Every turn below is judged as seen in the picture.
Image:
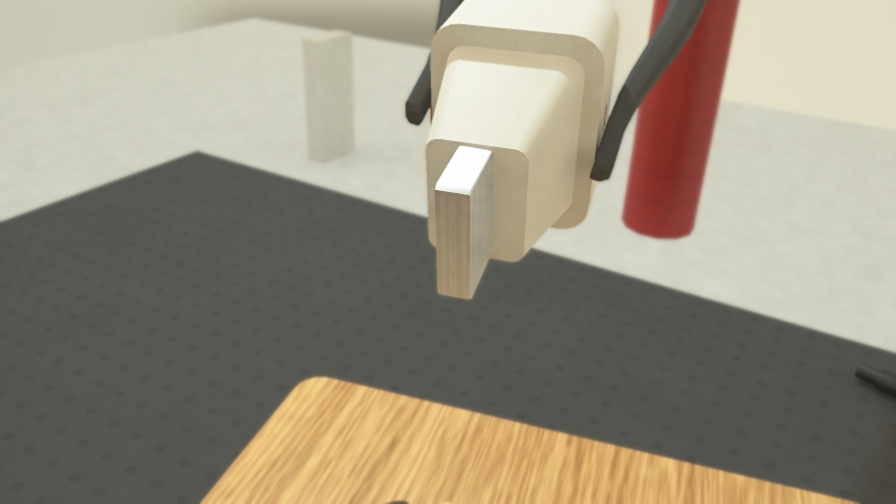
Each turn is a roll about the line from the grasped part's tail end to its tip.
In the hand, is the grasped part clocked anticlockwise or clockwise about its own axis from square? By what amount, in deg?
anticlockwise, 10 degrees
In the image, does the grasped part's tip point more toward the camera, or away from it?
toward
